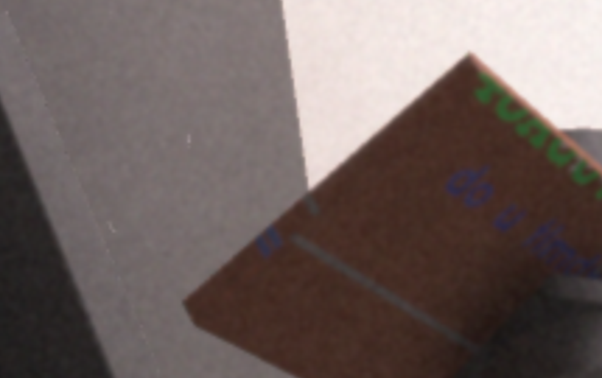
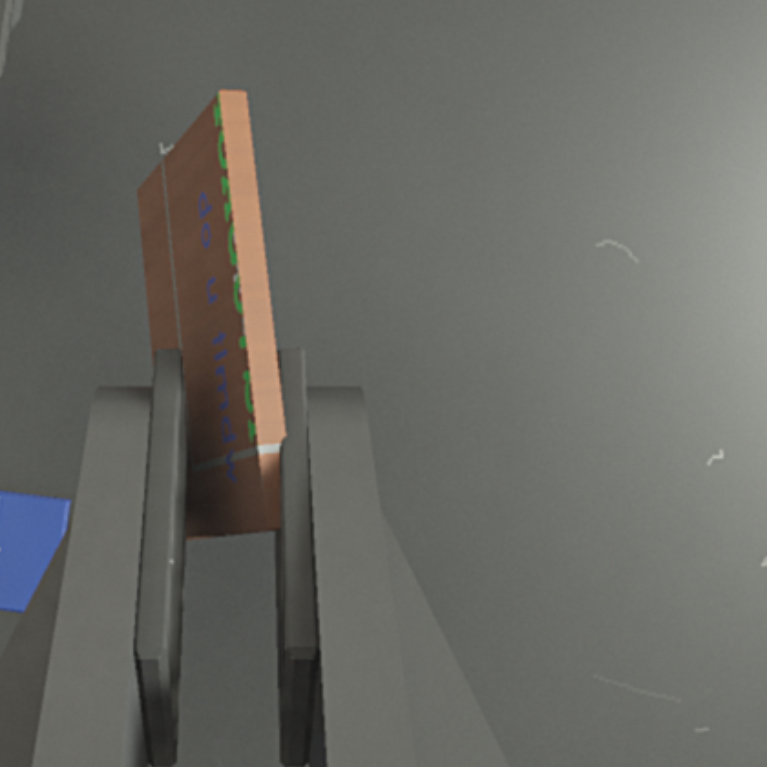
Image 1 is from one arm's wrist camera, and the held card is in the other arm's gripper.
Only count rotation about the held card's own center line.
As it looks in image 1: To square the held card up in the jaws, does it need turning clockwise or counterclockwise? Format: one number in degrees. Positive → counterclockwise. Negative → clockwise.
-19.7
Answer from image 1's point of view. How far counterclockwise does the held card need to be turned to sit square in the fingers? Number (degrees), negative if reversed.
-19.7
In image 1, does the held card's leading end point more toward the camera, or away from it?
Toward
